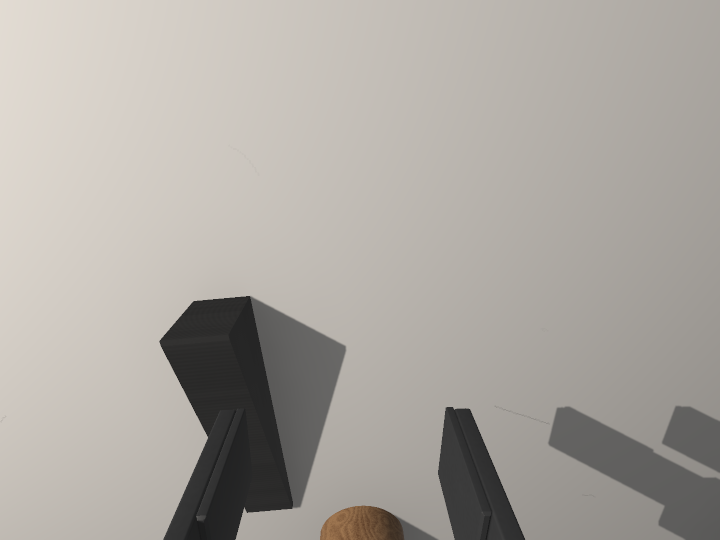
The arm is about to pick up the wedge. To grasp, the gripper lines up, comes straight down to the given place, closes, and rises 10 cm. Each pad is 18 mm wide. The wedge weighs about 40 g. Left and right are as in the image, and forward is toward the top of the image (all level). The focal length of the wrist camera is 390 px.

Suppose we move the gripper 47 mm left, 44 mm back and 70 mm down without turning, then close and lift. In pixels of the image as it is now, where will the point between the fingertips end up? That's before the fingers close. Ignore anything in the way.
[234, 396]

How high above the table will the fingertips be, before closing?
10 mm

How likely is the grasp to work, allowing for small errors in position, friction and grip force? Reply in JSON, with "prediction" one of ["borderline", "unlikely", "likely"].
{"prediction": "likely"}
